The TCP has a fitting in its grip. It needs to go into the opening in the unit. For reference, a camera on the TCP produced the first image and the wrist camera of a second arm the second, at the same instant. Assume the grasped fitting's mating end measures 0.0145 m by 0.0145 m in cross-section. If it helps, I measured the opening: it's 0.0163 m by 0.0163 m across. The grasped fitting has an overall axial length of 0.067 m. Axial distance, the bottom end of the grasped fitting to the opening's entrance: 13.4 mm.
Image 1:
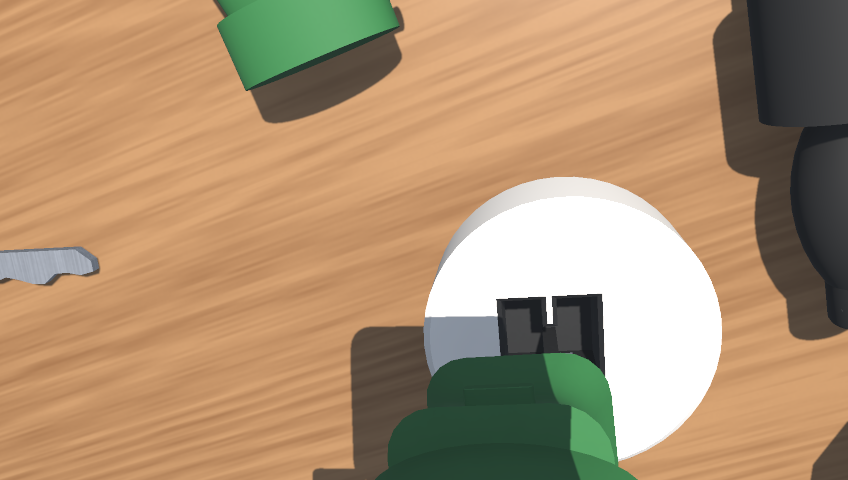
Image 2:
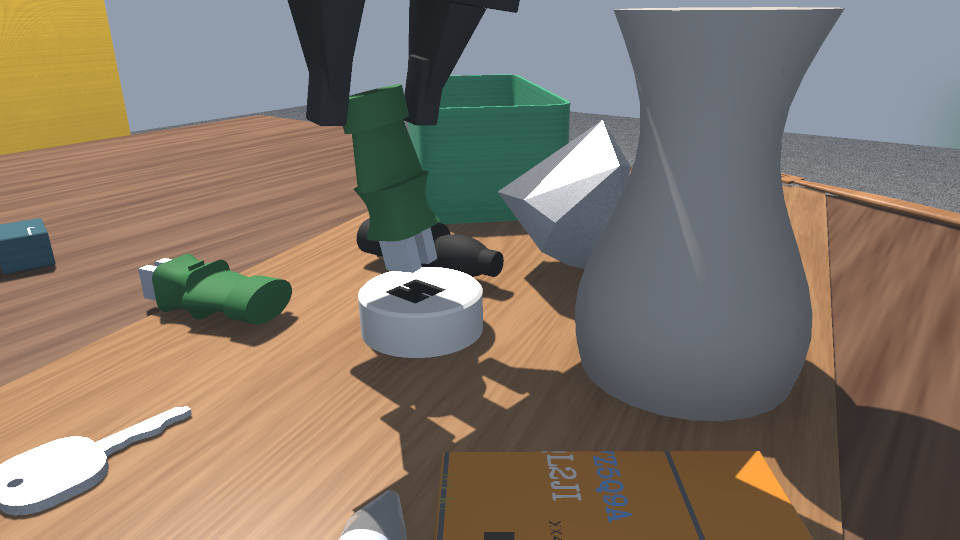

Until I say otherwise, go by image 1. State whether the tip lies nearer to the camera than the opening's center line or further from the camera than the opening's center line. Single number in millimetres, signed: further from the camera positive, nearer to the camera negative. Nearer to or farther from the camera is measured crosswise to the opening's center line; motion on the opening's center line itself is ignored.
3
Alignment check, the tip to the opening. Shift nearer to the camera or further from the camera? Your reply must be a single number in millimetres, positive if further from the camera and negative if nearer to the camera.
-3
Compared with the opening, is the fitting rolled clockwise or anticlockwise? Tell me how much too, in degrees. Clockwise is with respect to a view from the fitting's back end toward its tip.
Anticlockwise, 2.9°
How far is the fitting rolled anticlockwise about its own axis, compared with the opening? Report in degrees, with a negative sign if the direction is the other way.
2.9
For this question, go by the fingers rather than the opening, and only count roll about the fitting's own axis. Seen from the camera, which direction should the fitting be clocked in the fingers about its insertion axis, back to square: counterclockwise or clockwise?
clockwise
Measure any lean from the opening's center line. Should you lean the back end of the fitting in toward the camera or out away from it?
away
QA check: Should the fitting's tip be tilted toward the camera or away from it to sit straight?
The tip should be tilted 9.0° toward the camera.
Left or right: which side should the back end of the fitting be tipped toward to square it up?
Right
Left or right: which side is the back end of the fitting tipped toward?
Left
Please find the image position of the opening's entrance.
x=551, y=344
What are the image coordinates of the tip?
x=530, y=398
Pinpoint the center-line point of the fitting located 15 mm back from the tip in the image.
x=520, y=435
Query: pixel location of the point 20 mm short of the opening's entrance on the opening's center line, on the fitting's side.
x=557, y=400
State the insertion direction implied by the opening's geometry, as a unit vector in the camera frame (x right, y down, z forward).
[0.12, -0.27, 0.96]
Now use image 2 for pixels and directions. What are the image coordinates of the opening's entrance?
x=415, y=290
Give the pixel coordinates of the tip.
x=412, y=264
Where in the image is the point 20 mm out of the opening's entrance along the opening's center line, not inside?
x=413, y=244
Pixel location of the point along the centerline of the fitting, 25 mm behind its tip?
x=397, y=204
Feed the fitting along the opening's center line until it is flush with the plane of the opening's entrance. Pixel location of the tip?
x=413, y=295
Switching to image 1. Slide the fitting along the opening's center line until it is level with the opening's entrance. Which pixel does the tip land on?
x=529, y=361
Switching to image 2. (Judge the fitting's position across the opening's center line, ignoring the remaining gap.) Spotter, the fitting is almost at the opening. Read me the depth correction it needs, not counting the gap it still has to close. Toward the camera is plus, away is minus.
-5 mm
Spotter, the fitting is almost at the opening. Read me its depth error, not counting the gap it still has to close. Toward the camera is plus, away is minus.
+5 mm
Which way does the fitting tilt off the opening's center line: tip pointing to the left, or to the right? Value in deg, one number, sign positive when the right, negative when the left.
10.4
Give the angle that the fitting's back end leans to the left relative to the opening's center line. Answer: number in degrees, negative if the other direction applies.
10.4
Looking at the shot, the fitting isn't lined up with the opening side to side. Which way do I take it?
Right
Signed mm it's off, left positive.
1 mm
